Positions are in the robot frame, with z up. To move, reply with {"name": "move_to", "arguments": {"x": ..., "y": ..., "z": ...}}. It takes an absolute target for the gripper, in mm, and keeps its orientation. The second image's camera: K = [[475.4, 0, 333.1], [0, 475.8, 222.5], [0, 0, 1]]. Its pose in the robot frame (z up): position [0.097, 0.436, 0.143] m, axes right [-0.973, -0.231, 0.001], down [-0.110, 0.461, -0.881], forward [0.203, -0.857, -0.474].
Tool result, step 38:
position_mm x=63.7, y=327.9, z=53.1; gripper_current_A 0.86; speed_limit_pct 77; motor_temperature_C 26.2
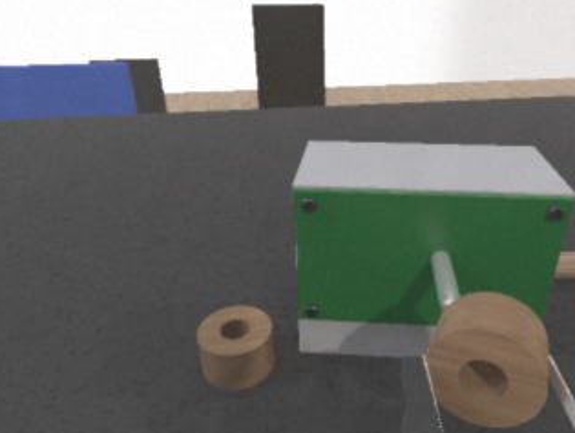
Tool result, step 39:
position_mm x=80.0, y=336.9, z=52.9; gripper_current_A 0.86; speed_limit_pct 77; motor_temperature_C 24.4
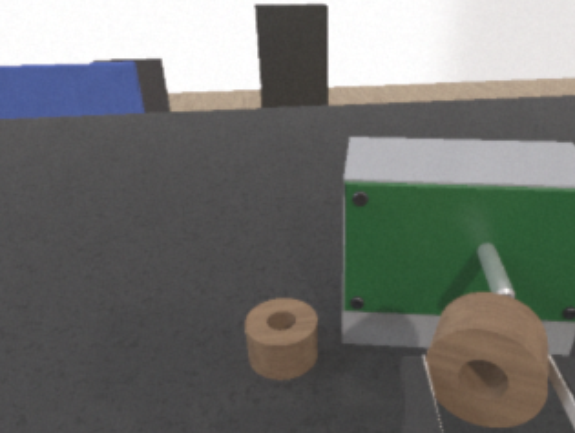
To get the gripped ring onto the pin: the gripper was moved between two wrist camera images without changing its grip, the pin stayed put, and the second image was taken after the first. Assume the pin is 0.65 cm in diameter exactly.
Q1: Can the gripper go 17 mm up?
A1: {"name": "move_to", "arguments": {"x": 80.0, "y": 336.9, "z": 69.9}}
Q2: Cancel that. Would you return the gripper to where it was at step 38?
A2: {"name": "move_to", "arguments": {"x": 63.7, "y": 327.9, "z": 53.1}}
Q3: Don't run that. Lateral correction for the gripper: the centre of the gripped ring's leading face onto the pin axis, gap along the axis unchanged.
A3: {"name": "move_to", "arguments": {"x": 70.9, "y": 335.4, "z": 51.0}}
